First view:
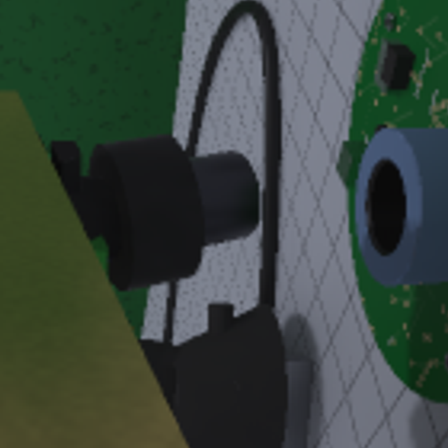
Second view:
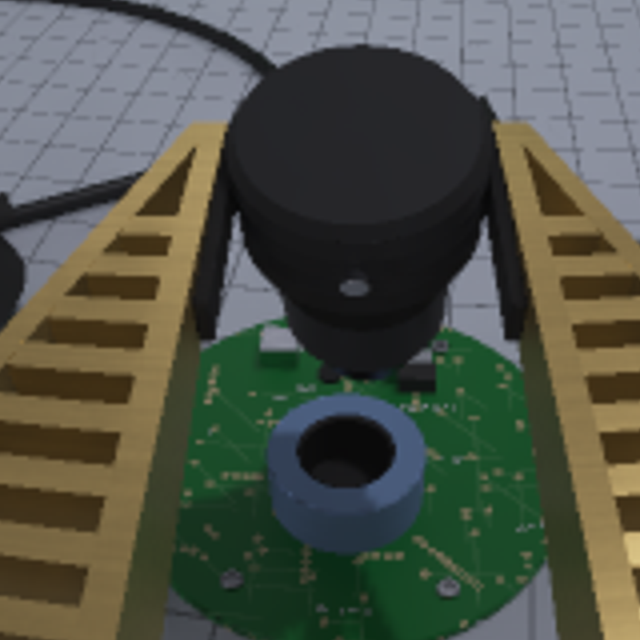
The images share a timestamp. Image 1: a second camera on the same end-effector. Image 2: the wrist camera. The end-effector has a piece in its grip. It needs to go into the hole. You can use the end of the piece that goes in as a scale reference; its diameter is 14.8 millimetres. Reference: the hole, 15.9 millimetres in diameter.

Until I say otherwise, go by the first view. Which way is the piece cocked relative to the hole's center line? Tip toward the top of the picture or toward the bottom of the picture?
up
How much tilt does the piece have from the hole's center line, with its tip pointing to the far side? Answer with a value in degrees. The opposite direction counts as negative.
11
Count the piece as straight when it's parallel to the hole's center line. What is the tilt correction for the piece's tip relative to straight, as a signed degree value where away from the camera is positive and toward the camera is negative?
-11°
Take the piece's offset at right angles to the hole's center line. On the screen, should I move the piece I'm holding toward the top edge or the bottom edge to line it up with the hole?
bottom
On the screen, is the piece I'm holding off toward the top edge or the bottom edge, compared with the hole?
top
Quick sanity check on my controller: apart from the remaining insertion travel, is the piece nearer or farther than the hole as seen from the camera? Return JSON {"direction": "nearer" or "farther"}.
{"direction": "nearer"}
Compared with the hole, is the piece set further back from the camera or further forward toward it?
Further forward
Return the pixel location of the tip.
(241, 193)
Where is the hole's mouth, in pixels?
(384, 207)
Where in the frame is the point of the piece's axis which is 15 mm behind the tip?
(158, 209)
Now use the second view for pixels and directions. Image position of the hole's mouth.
(346, 450)
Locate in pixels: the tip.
(366, 342)
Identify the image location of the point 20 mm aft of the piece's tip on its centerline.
(363, 272)
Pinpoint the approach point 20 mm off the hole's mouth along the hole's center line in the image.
(345, 375)
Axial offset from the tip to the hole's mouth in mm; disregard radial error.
28 mm
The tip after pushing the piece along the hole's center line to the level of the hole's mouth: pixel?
(366, 450)
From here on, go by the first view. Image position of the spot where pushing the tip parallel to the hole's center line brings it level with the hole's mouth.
(389, 191)
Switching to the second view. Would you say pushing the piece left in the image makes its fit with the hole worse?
No
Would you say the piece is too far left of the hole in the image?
No
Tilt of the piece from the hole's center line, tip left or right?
right
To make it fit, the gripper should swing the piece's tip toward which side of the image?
Left
